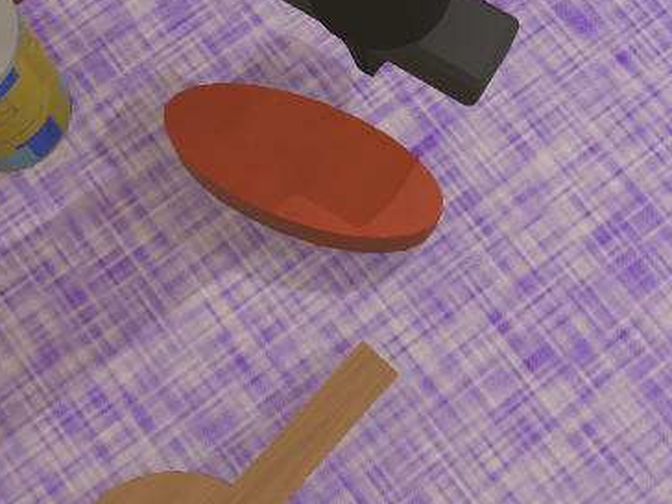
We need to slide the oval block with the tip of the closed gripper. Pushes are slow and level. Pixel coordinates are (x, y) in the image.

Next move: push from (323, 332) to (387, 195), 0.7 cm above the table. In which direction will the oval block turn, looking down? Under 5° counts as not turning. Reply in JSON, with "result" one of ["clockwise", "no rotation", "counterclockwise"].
{"result": "counterclockwise"}
